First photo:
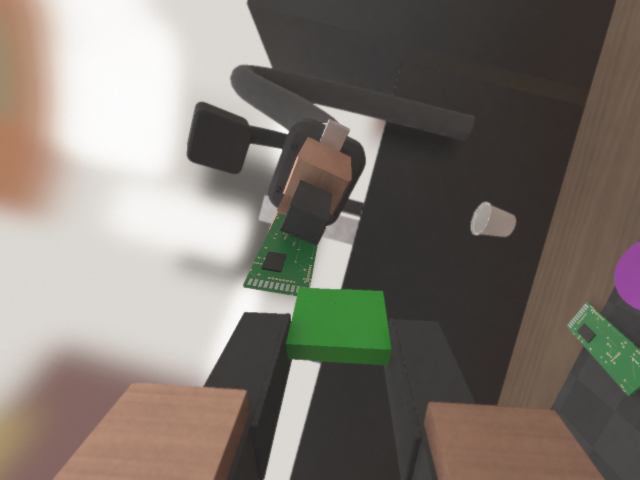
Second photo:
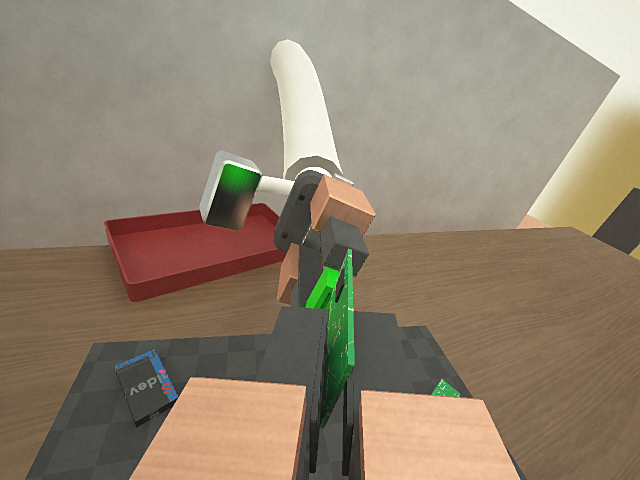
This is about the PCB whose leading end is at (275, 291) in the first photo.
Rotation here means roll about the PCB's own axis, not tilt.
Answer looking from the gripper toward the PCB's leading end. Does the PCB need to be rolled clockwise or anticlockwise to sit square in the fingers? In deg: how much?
14.9 degrees anticlockwise
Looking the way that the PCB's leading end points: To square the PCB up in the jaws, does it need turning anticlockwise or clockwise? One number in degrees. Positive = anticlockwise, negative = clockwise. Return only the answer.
14.9
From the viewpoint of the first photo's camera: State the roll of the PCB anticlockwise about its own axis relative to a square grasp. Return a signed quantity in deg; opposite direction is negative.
14.9
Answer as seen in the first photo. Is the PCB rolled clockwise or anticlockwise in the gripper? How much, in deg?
14.9 degrees anticlockwise
